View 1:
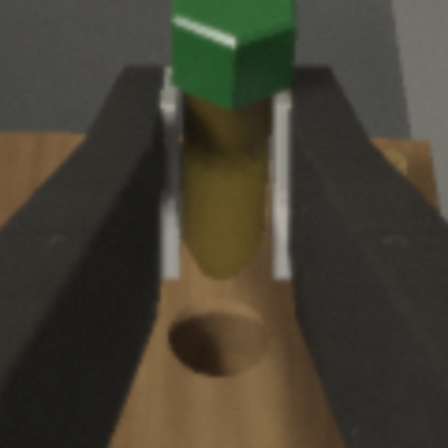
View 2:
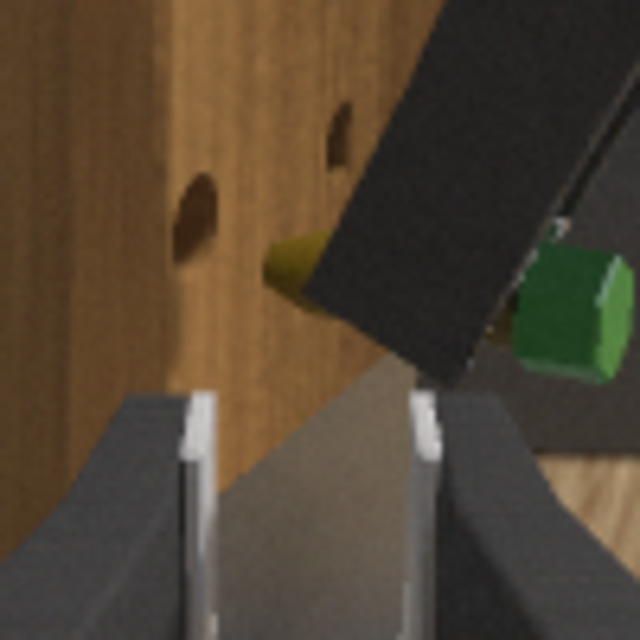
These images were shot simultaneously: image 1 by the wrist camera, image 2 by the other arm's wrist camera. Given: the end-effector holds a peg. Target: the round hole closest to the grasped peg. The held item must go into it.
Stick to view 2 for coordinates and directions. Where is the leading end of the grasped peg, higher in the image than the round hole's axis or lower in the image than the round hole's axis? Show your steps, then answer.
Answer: Tip at (271, 264), round hole at (195, 226)
Gap along the axis ≈ 8.6 mm
Pushed straight in, it lands at (195, 251)
Its miss has a component of 24.7 px toward the bottom of the picture
Scale that way ≈ 9.75 px/mm
Offset = 24.7 / 9.75 = 2.5 mm
Answer: Lower

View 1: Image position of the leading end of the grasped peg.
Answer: (219, 264)

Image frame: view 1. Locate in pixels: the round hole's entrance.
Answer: (218, 337)

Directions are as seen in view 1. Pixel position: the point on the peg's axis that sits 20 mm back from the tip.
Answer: (227, 127)

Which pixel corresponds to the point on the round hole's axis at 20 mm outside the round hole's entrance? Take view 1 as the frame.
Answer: (223, 205)

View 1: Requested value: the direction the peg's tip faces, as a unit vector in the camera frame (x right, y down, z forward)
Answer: [-0.04, 0.79, 0.61]

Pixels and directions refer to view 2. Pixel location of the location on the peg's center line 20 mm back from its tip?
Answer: (456, 294)

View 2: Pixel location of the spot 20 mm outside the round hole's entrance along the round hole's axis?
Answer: (377, 257)

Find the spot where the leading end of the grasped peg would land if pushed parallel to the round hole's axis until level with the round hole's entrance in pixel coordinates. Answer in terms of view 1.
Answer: (218, 318)

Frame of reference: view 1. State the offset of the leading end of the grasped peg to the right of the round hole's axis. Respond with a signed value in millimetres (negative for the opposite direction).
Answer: -0.2

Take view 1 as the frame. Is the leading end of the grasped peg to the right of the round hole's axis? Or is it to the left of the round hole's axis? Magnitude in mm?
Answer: 0.2 mm left
